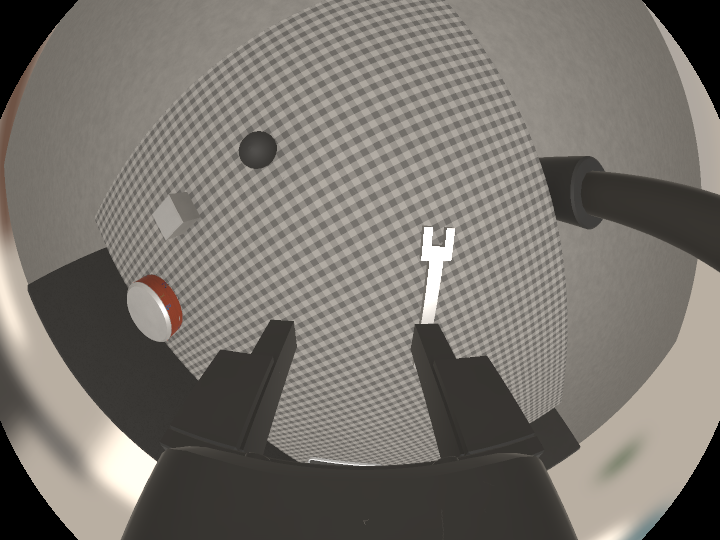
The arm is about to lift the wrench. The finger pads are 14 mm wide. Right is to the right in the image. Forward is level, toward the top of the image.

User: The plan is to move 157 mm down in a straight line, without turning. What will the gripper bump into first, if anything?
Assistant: The table
